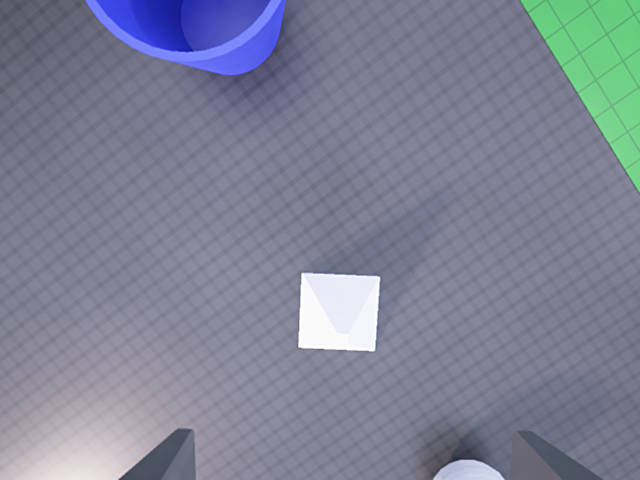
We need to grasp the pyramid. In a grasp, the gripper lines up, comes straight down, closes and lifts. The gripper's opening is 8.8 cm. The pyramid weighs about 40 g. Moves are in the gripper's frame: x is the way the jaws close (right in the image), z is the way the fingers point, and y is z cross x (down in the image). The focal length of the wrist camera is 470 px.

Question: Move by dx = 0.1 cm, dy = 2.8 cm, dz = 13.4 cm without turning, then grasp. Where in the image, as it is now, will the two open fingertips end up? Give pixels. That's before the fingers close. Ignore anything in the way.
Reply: (260, 358) and (415, 359)

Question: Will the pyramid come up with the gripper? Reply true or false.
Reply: false
